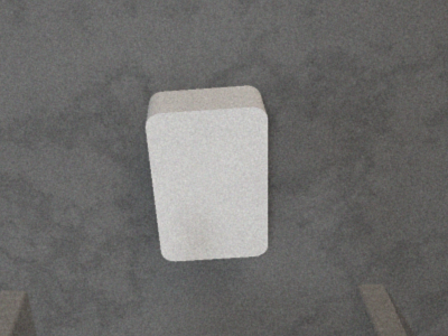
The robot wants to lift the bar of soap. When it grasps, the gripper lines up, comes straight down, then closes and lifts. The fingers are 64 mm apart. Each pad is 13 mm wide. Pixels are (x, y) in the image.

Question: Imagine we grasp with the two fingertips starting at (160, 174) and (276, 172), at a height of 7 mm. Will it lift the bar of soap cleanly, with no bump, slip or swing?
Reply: No.
